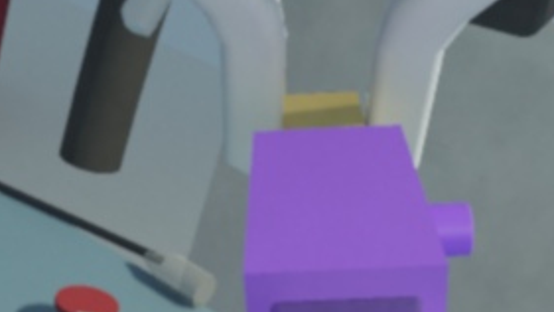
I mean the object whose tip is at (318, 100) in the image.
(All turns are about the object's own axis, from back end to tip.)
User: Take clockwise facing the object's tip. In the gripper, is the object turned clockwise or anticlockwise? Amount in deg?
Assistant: clockwise, 5 degrees
